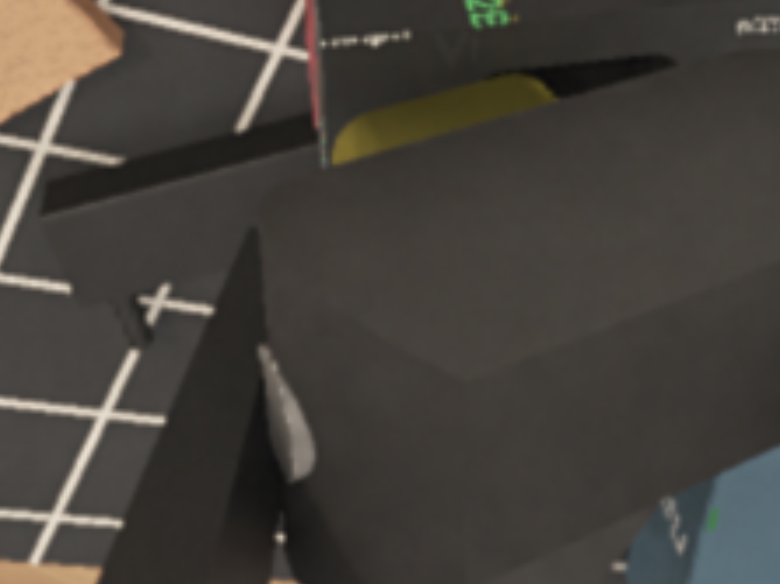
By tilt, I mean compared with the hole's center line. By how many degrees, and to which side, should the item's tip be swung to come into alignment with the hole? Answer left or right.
15.5 degrees, right

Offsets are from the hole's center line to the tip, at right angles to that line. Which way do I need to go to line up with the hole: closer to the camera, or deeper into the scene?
Deeper into the scene.

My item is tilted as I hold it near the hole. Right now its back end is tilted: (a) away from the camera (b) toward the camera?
b

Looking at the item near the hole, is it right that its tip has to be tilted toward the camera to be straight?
Yes

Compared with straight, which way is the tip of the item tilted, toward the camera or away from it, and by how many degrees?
Away from the camera, 2.9°

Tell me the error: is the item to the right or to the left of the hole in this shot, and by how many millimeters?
To the left, 17.0 millimeters

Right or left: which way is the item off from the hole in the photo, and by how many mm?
Left, 17.0 mm

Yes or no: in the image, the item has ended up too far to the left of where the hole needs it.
Yes
